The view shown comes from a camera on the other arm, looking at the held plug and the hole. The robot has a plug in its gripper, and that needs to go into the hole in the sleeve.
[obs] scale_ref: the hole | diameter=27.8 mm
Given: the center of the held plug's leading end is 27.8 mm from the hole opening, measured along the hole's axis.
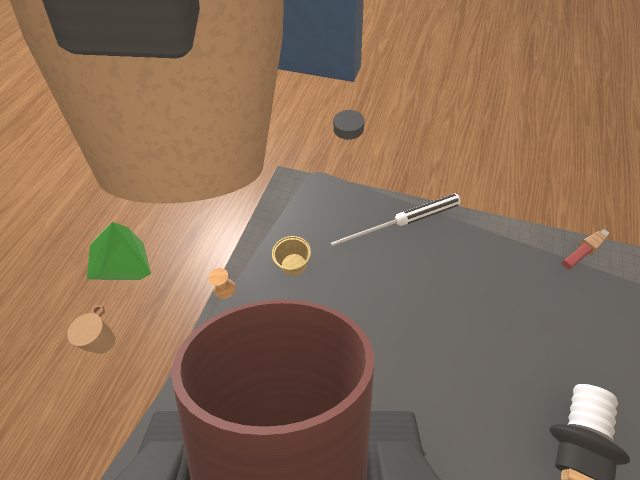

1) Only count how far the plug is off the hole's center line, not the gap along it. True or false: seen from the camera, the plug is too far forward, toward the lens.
False
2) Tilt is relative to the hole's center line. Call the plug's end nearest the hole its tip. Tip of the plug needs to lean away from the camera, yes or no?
No
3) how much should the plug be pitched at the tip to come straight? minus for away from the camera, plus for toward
+8°
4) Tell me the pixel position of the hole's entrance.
(275, 352)
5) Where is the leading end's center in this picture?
(183, 168)
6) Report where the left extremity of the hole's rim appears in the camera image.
(180, 367)
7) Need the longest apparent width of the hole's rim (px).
185 px
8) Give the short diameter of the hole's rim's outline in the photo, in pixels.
122 px
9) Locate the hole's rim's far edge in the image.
(264, 304)
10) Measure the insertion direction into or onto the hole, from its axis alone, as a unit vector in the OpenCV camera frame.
[0.00, 0.91, 0.41]
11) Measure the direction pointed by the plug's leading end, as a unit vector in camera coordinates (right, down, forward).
[-0.03, 0.85, 0.52]
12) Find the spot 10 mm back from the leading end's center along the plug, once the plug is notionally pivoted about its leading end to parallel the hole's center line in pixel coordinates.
(173, 90)
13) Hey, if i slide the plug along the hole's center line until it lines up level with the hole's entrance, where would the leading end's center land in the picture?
(206, 335)
